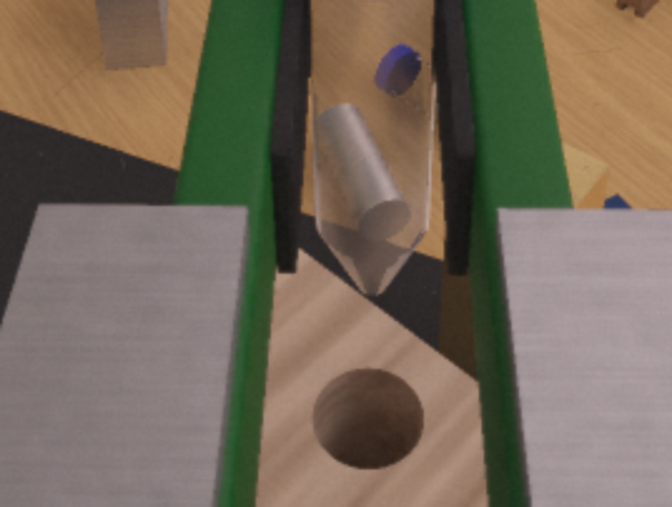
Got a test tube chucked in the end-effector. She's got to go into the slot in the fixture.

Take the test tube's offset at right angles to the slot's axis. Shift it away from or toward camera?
Away
